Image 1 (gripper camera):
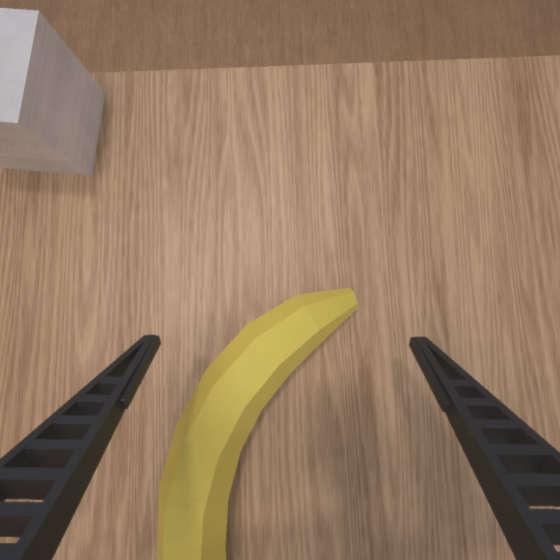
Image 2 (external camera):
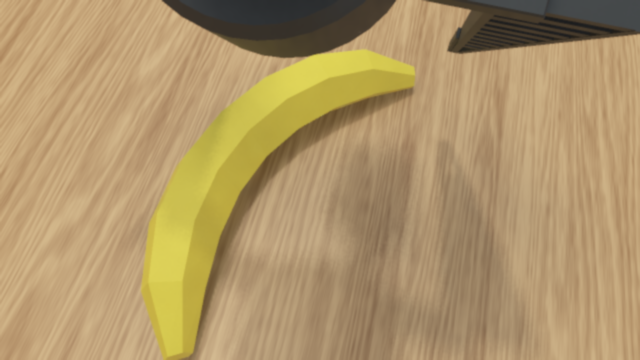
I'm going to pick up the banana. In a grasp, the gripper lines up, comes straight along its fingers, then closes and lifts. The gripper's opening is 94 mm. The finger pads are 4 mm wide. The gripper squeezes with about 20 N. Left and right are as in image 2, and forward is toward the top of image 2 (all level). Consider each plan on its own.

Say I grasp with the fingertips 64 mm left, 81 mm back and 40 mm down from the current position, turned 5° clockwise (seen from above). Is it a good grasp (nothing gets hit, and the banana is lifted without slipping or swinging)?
Yes.

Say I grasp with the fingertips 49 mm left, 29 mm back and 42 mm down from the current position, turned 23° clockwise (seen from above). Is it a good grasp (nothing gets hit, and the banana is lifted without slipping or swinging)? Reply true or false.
true

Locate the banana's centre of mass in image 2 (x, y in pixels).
[256, 150]

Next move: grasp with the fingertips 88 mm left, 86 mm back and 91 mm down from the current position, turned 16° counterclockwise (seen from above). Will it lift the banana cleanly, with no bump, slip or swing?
No

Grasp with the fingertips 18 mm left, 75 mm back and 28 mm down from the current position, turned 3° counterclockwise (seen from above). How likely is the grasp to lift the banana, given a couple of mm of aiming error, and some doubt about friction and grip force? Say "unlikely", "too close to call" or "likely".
unlikely

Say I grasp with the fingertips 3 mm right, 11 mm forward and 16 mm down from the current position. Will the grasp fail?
Yes

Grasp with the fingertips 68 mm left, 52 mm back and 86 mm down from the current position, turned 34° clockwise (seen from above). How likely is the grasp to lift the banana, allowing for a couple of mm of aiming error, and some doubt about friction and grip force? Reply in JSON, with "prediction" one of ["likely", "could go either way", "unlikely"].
{"prediction": "unlikely"}

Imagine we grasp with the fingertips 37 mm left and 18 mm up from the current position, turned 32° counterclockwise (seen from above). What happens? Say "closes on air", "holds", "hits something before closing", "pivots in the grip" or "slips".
closes on air
